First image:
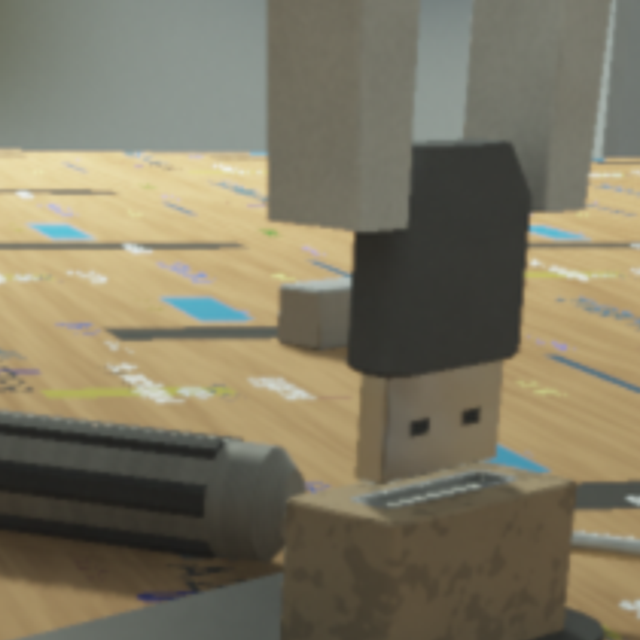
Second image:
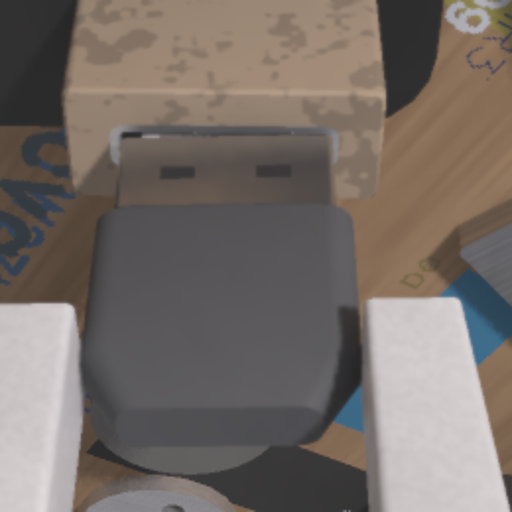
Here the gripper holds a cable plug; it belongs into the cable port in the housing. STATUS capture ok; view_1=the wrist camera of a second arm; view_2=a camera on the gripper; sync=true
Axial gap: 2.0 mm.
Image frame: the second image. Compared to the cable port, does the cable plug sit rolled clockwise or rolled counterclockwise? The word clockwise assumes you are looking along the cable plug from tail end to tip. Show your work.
Across its tip, its midline runs from (122,150) to (332,146)
Matched to the cable port, that would run from (122,147) to (332,149)
So it's rolled about 2° counterclockwise
Final answer: counterclockwise

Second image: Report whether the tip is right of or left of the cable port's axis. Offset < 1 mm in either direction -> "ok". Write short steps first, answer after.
Tip at (227,148), cable port at (224,147)
Gap along the axis ≈ 2.0 mm
Pushed straight in, it lands at (227,136)
Its miss has a component of 3.2 px right
Scale that way ≈ 9.14 px/mm
Offset = 3.2 / 9.14 = 0.4 mm
Final answer: ok

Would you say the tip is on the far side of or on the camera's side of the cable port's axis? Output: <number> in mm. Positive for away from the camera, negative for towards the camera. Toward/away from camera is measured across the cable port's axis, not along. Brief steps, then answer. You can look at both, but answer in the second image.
The second image: tip at (227,148), cable port at (224,147)
The first image: tip at (427,468), cable port at (435,488)
Let g be the gap along the axis, d the offset away from the second image's camera, and s the offset to the right in the second image
s ≈ 0.4 mm
In the second image it looks 0.1 mm out along the axis: 0.69 g + 0.73 d = 0.1
In the first image it looks 2.2 mm out along the axis: 0.98 g - 0.13 d + 0.17 s = 2.2
Solving: g = 1.9 mm, d = -1.7 mm
Final answer: -1.7

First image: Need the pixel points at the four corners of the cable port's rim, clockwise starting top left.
(356,499), (481,472), (511,478), (387,507)

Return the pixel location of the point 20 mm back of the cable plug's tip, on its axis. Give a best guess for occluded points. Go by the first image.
(439,290)

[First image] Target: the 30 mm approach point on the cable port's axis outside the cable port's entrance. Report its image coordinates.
(454,218)

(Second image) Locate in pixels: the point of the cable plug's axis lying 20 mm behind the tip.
(223,290)

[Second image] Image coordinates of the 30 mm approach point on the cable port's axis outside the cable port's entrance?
(217,368)

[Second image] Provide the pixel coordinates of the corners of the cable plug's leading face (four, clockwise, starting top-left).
(120,136), (332,132), (332,160), (124,163)

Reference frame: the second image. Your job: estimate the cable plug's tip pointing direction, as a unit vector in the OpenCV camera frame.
[0.00, -0.63, 0.77]

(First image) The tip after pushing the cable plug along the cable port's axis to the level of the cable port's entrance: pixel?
(426,485)

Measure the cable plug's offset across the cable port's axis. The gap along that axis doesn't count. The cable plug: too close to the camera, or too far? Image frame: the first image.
Too far
